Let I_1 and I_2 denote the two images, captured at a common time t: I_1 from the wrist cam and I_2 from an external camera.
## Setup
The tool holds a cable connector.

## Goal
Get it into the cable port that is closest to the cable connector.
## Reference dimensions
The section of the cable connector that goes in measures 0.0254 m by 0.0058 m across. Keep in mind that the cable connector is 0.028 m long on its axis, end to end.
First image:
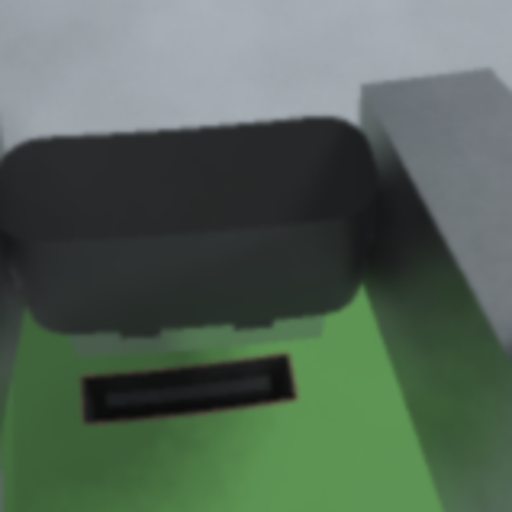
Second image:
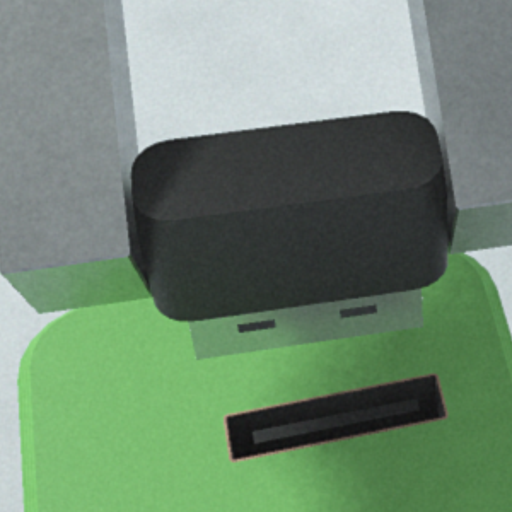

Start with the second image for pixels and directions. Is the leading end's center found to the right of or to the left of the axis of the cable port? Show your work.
Leading end at [308, 323], cable port at [336, 416]
Gap along the axis ≈ 19.9 mm
Pushed straight in, it lands at [322, 424]
Its miss has a component of 14.0 px to the left
Scale that way ≈ 8.32 px/mm
Offset = 14.0 / 8.32 = 1.7 mm
=> Left
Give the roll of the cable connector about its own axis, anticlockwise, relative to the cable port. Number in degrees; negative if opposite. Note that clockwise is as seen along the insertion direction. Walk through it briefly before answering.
Across its leading end, its midline runs from [195, 339] to [419, 307]
Matched to the cable port, that would run from [195, 344] to [418, 302]
So it's rolled about 3° clockwise
=> -3
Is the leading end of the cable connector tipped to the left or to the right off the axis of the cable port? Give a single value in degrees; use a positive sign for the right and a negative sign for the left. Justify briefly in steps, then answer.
Leading end at [308, 323]
20 mm back along its center line: [294, 213]
If it were straight, that would be at [291, 206]
The difference has a component of 1.6 px to the right
At about 9.67 px/mm, that's 1.6 / 9.67 = 0.2 mm
Its tail end leans asin(0.2 / 20) = 1° that way, so its leading end points to the left
=> -1
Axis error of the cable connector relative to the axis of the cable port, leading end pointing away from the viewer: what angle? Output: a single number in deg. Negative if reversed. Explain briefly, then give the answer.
Leading end at [308, 323]
20 mm back along its center line: [294, 213]
If it were straight, that would be at [291, 206]
The difference has a component of 7.4 px toward the viewer
At about 7.11 px/mm, that's 7.4 / 7.11 = 1.0 mm
Its tail end leans asin(1.0 / 20) = 3° that way, so its leading end points away from the viewer
=> 3
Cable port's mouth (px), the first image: [188, 390]
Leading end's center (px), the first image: [197, 326]
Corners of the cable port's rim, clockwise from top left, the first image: [81, 377], [288, 353], [296, 399], [84, 423]
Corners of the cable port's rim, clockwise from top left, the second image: [225, 416], [435, 375], [446, 417], [232, 460]
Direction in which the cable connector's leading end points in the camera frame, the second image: [-0.03, 0.66, 0.75]
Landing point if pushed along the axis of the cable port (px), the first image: [201, 384]
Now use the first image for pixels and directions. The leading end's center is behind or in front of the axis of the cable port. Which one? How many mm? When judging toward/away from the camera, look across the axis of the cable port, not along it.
0.7 mm behind
